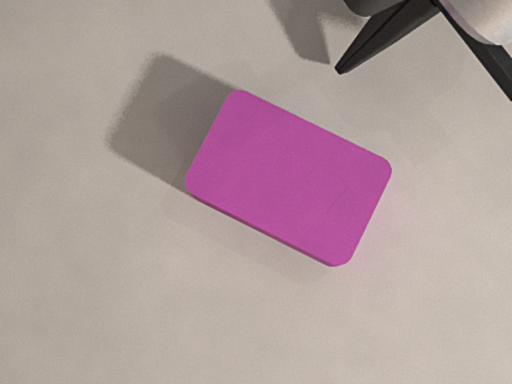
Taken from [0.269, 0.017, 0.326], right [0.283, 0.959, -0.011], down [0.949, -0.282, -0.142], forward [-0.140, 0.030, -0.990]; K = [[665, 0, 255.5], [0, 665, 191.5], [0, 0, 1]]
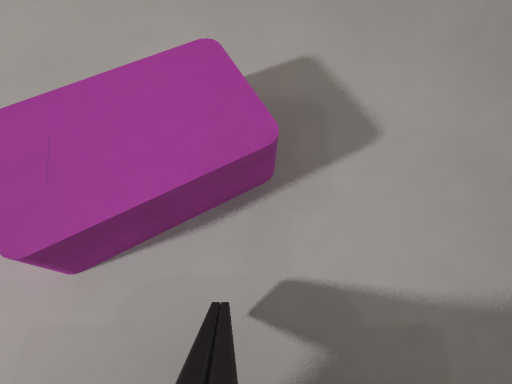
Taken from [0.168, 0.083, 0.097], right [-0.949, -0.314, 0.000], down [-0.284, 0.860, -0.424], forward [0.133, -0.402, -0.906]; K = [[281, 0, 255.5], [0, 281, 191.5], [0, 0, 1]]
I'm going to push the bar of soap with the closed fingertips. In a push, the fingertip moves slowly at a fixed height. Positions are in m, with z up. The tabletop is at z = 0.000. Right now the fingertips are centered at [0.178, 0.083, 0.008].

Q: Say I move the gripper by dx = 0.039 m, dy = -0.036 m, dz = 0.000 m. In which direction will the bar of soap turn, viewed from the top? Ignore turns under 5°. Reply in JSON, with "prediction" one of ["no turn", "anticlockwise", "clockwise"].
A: {"prediction": "no turn"}
